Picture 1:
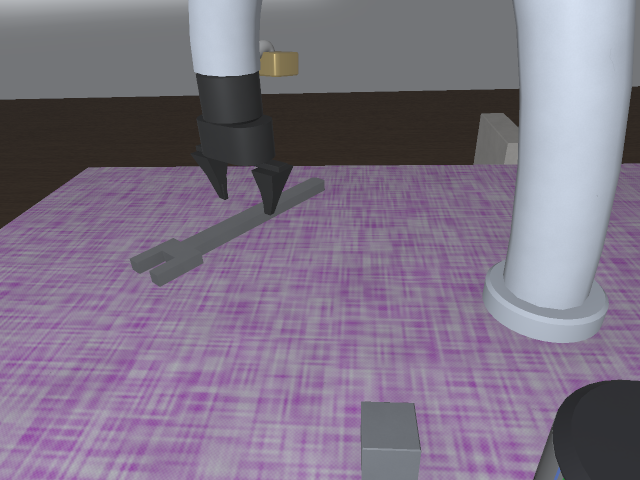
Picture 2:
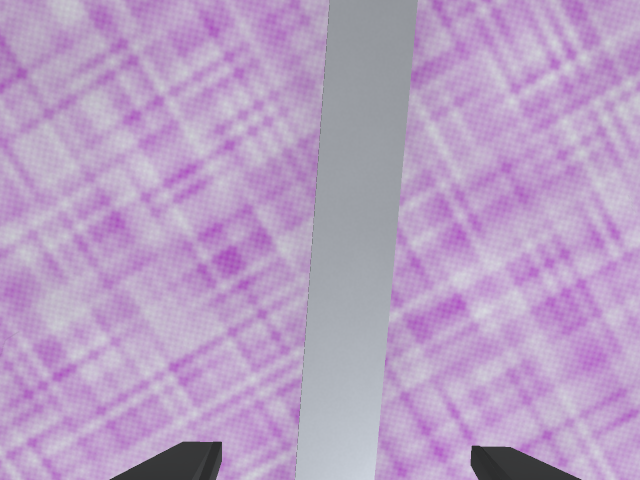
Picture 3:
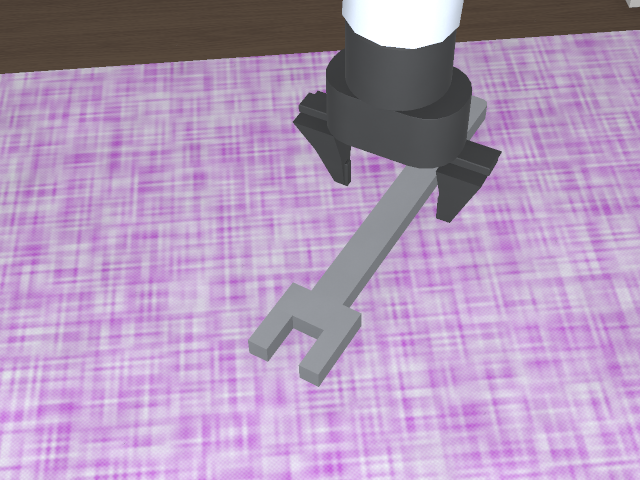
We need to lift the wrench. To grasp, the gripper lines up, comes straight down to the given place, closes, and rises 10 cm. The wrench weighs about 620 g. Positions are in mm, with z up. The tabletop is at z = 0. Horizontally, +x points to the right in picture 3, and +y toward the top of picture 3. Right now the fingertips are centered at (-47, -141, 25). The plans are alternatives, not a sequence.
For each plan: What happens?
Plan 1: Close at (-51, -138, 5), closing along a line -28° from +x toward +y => It's held firmly, and lifts cleanly.
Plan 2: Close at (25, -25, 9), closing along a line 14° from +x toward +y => A finger catches its edge, and pushes it aside.
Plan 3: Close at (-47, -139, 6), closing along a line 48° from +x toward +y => A finger hits the wrench on the way in.
